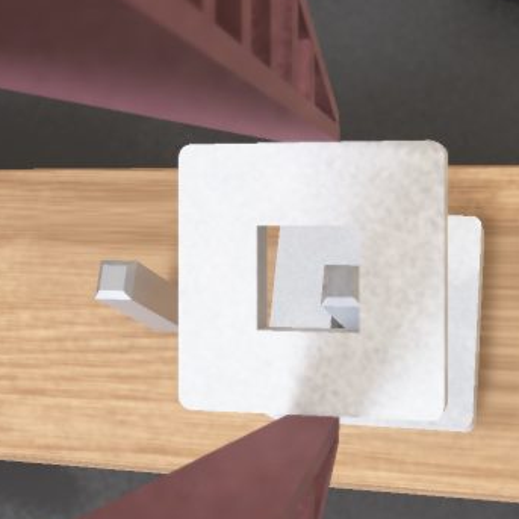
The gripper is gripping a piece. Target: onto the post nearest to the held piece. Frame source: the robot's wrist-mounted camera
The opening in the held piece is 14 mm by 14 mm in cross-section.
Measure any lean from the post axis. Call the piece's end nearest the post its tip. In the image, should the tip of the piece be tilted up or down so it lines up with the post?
down
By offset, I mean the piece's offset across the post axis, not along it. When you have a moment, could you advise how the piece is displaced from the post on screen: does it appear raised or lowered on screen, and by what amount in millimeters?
Lowered, 3.2 mm
